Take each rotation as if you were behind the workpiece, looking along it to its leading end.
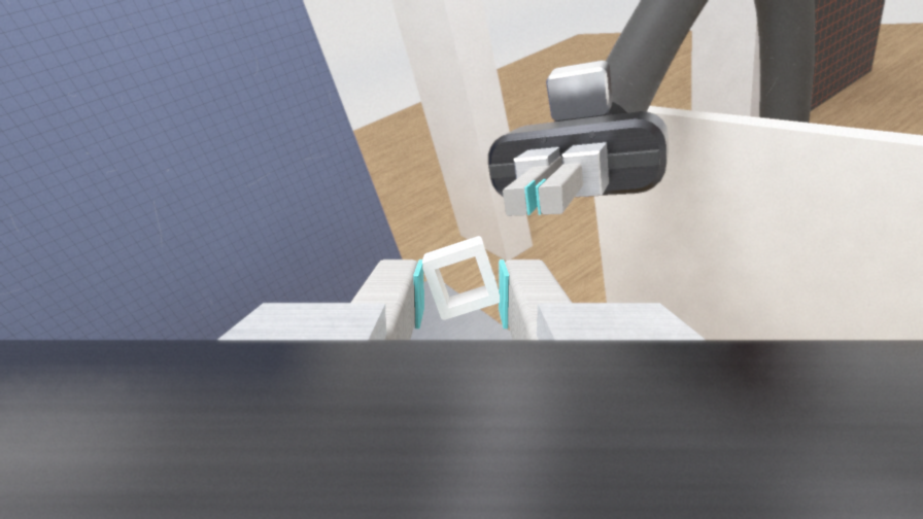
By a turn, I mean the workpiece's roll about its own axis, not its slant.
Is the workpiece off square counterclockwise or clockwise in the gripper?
Counterclockwise
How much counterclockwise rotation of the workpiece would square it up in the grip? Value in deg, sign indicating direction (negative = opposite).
-18.6
